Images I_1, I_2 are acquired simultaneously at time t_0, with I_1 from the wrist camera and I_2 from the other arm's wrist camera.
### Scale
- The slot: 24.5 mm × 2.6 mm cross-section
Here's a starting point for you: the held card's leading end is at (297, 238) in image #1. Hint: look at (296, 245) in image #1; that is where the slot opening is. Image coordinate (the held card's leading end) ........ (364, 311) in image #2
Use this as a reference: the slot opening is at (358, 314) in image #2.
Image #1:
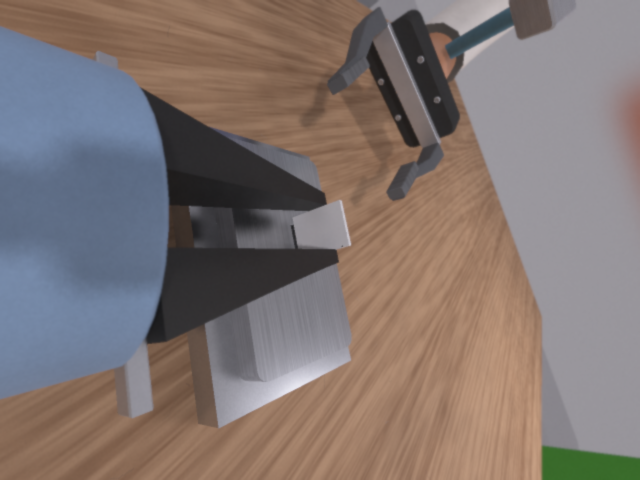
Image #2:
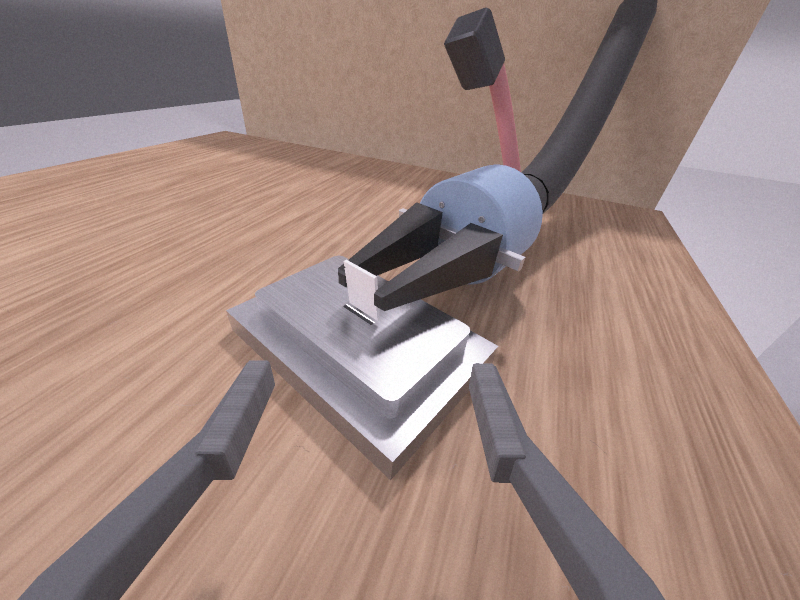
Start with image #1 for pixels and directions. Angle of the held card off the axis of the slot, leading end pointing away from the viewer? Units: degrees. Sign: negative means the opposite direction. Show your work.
If it were straight, the held card would be seen about 48° from end-on
It's seen about 54° from end-on
Its back end leans 54 - 48 = 6° away from the viewer, so its leading end points toward the viewer
=> -6
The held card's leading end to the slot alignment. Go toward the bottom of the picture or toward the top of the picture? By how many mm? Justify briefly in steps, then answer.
Leading end at (297, 238), slot at (296, 245)
Gap along the axis ≈ 3.4 mm
Pushed straight in, it lands at (293, 239)
Its miss has a component of 6.6 px toward the top of the picture
Scale that way ≈ 1.75 px/mm
Offset = 6.6 / 1.75 = 3.8 mm
=> Down, 3.8 mm
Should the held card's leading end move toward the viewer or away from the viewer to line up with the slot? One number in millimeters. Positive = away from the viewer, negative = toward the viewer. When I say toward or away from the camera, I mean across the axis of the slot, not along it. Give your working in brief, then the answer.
Image #1: leading end at (297, 238), slot at (296, 245)
Image #2: leading end at (364, 311), slot at (358, 314)
Let g be the gap along the axis, d the offset away from image #1's camera, and s the offset downward in image #1
s ≈ -3.8 mm
In image #1 it looks 1.8 mm out along the axis: 0.73 g + 0.68 d + 0.01 s = 1.8
In image #2 it looks 1.9 mm out along the axis: 0.77 g - 0.54 d + 0.35 s = 1.9
Solving: g = 3.5 mm, d = -1.0 mm
=> 1.0
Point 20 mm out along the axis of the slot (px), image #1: (322, 236)
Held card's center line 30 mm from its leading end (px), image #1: (342, 223)
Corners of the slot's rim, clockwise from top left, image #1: (290, 224), (294, 225), (301, 266), (298, 266)
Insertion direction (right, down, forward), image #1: [-0.74, 0.25, 0.62]
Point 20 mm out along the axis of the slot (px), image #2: (358, 287)
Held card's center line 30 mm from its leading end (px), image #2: (360, 271)
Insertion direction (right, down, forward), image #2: [-0.07, 0.79, 0.61]
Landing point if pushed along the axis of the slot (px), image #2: (364, 315)
